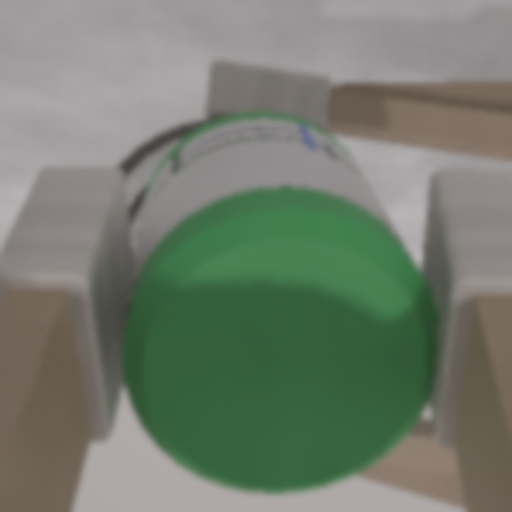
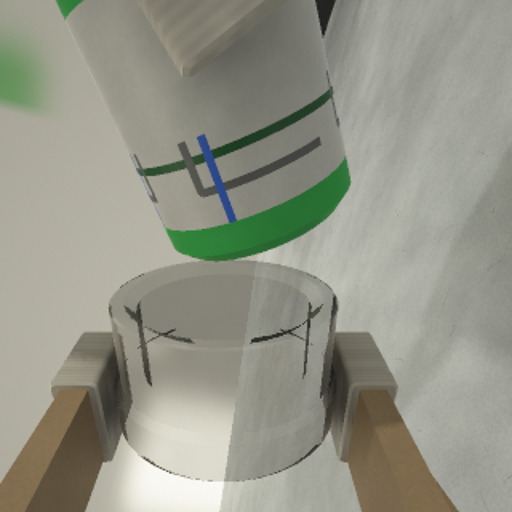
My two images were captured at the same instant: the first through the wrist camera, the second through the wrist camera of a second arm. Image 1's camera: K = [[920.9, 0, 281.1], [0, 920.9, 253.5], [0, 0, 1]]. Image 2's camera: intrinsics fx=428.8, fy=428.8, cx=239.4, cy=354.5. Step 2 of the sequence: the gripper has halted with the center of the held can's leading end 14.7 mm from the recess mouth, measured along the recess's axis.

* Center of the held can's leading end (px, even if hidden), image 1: (257, 220)
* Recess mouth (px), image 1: (225, 262)
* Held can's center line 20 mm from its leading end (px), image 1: (269, 280)
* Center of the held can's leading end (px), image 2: (261, 219)
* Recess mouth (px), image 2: (224, 293)
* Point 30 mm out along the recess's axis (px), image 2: (220, 113)
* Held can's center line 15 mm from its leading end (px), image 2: (229, 124)
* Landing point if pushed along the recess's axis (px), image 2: (259, 301)
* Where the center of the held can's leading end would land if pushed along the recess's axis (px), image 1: (256, 221)
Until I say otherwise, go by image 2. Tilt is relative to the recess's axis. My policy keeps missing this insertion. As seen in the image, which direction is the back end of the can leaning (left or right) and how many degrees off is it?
Left, 20 degrees
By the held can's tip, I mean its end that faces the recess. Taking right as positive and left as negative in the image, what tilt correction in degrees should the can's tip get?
-20°
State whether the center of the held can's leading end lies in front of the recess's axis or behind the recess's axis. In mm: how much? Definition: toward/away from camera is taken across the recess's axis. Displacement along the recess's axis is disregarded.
In front, 3.7 mm
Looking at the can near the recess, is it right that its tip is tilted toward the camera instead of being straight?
No
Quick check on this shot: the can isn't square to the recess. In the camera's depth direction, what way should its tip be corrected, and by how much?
Toward the camera, 7°
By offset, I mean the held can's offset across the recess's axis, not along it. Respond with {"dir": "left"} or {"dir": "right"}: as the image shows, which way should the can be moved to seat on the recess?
{"dir": "left"}
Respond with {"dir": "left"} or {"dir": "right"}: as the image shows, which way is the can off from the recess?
{"dir": "right"}
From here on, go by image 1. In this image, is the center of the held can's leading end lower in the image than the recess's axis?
No
